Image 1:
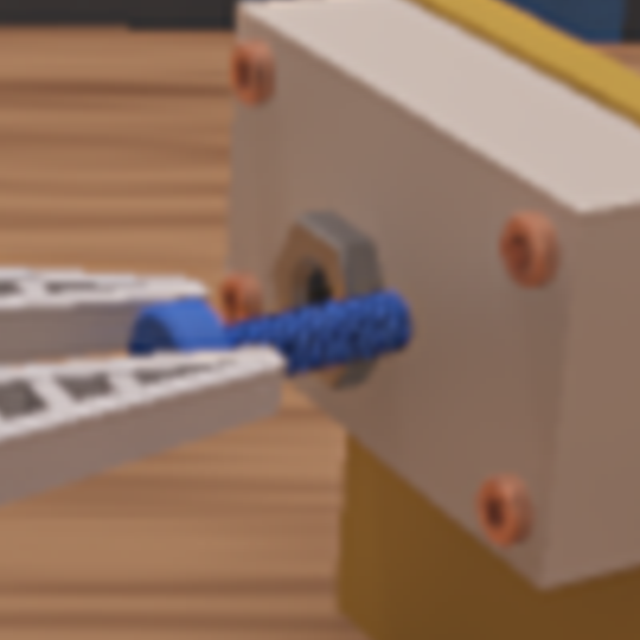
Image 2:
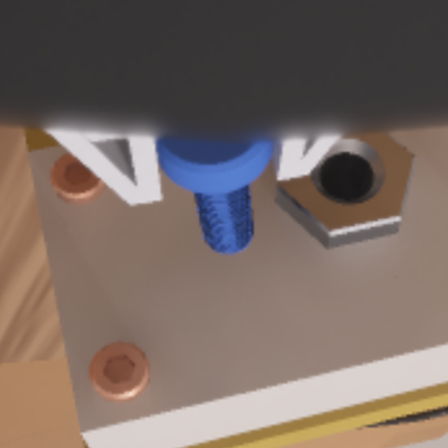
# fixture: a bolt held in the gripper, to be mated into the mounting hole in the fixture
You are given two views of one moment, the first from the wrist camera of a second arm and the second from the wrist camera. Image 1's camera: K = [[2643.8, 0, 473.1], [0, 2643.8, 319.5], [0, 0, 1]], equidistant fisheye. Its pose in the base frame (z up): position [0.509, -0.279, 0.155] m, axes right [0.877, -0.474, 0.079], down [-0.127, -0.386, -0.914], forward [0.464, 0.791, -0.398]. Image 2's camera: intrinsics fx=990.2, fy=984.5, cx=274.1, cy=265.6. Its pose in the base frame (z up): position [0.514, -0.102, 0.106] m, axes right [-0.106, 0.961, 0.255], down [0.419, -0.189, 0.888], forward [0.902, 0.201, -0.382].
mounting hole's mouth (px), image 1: (312, 302)
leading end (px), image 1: (395, 320)
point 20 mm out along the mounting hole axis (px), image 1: (126, 335)
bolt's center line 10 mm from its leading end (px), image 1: (303, 340)
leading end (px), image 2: (228, 231)
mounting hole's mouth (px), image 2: (347, 171)
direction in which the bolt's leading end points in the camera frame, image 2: [0.02, 0.39, 0.92]
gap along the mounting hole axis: 0 mm
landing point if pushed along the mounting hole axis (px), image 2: (228, 232)
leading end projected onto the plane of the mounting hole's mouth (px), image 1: (398, 320)
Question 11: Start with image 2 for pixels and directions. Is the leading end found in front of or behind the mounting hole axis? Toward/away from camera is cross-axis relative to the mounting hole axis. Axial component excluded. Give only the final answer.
in front
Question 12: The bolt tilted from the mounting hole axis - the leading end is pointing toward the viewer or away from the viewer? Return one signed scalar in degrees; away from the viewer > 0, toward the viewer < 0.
1.2
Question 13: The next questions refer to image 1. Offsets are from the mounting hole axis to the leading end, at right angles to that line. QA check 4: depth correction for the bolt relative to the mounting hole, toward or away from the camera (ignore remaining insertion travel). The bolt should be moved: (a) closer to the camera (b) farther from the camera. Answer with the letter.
b
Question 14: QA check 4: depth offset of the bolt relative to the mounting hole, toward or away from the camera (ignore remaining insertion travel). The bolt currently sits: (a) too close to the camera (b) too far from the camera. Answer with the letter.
a
